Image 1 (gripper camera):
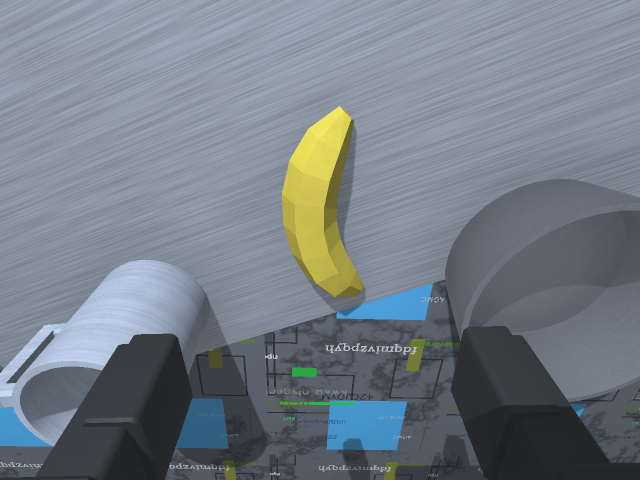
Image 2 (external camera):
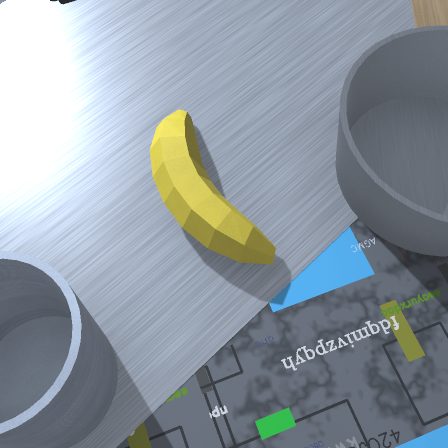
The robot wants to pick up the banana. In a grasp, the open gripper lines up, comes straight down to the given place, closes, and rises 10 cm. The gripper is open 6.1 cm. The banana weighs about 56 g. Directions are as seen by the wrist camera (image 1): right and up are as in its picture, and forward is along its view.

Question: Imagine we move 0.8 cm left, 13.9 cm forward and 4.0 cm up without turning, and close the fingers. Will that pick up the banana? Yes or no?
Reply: Yes

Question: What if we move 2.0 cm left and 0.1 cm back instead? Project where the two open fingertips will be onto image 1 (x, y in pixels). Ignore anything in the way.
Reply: (96, 368) and (370, 362)

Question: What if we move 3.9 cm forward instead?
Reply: (228, 327) and (413, 322)

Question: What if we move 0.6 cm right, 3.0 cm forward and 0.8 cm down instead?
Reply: (240, 359) and (439, 355)
